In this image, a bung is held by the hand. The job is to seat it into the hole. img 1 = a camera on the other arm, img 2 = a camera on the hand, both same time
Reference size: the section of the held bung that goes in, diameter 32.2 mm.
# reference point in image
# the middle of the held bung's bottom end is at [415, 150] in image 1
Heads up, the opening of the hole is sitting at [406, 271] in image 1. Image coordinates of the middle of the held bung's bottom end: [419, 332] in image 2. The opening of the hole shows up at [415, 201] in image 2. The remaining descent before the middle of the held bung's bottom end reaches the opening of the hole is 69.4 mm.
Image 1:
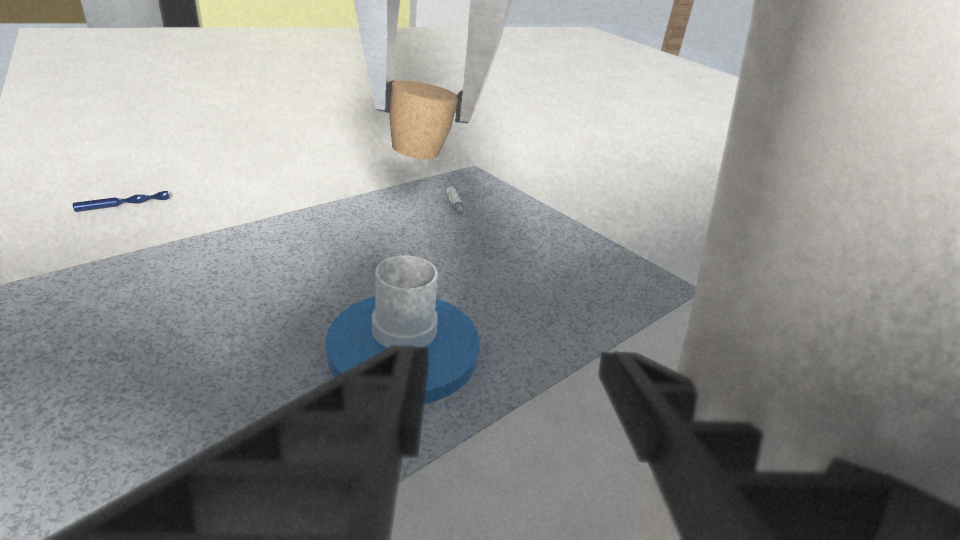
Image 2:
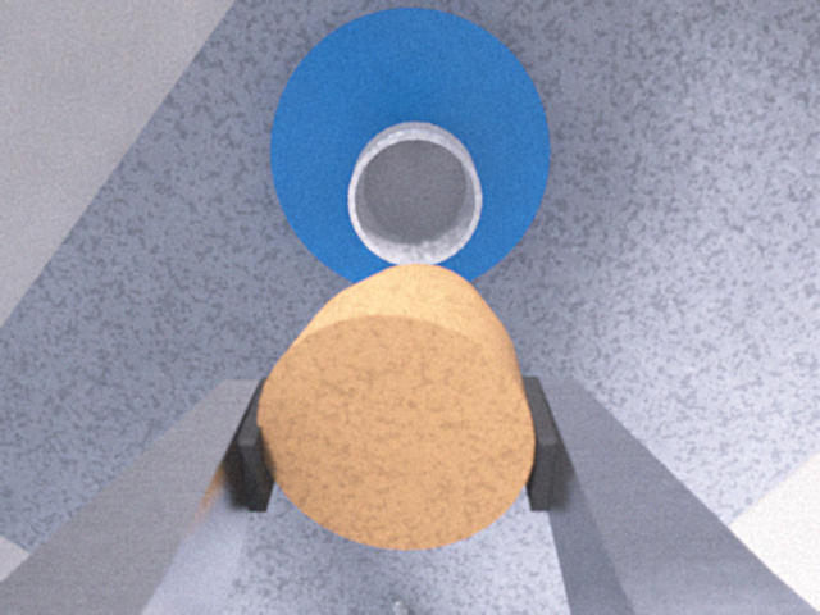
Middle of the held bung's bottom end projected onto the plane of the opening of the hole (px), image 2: [417, 246]
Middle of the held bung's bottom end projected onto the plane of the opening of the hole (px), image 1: [410, 260]
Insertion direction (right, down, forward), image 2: [0.01, -0.30, 0.95]
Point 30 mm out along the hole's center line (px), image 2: [415, 220]

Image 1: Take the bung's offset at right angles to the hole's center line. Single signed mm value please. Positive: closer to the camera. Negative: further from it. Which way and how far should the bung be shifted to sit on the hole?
12

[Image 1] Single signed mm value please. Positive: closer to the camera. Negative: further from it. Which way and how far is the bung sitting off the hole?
-12

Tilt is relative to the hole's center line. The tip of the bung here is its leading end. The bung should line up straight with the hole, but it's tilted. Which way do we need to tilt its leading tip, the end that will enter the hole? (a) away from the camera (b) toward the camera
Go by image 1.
a

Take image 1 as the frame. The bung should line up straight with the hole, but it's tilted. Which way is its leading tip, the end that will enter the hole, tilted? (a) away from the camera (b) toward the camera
b
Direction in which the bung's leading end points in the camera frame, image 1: [-0.22, 0.86, 0.47]

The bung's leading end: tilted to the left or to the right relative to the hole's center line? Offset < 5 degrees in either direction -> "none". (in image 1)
Left

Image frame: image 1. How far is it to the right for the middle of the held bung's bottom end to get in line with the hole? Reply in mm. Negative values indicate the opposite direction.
-2
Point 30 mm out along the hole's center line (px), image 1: [408, 226]

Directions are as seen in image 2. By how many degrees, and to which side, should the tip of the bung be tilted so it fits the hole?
6° to the left

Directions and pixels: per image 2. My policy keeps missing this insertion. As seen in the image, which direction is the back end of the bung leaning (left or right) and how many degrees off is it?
Left, 6 degrees

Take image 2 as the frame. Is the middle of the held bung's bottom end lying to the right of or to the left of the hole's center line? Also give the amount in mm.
Right, 1 mm
